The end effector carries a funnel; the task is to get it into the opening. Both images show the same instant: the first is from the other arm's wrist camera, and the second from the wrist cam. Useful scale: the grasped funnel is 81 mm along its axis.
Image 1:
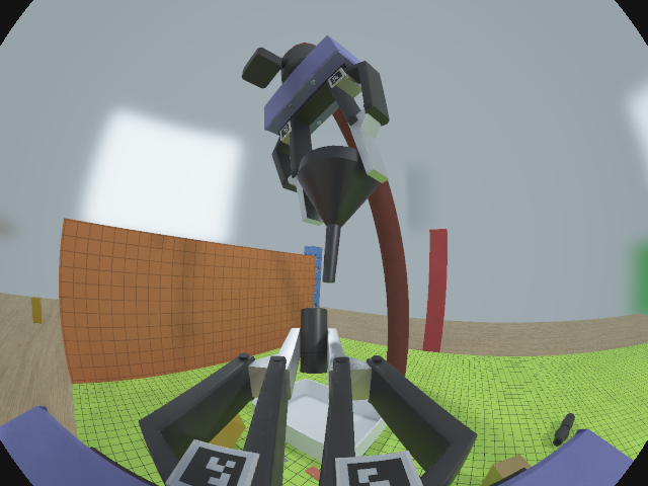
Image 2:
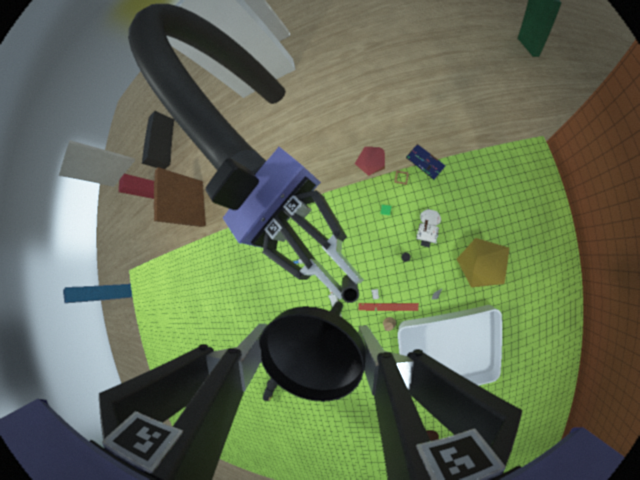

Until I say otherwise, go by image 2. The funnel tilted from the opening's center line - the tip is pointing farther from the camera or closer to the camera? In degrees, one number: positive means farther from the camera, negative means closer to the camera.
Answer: +1.2
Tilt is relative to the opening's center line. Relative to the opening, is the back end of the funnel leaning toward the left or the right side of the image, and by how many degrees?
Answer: Toward the left side, 9.6 degrees
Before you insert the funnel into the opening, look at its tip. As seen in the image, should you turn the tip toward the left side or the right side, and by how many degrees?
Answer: The left side, 9.6 degrees
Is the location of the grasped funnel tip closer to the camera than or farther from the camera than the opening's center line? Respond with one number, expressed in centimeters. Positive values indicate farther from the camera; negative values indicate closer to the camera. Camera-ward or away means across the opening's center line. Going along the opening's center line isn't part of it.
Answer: +0.3
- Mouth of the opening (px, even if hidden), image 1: (314, 309)
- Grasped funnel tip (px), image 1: (328, 282)
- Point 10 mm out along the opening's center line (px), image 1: (314, 294)
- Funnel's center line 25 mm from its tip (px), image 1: (332, 243)
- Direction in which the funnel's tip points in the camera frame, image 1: [-0.10, 0.95, -0.30]
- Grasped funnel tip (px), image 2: (338, 305)
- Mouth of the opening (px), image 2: (350, 294)
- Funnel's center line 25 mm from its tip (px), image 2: (332, 318)
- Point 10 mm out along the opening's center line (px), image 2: (350, 299)
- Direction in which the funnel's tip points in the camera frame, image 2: [0.27, -0.12, 0.96]
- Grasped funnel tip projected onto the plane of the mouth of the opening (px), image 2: (339, 298)
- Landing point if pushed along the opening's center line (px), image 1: (328, 308)
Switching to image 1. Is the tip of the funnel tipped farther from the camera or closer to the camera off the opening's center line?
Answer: Farther
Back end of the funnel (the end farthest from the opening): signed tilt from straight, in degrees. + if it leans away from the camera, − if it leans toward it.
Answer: -7.9°
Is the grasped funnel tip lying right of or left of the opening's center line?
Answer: Right
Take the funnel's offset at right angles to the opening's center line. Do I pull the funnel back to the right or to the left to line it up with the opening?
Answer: left
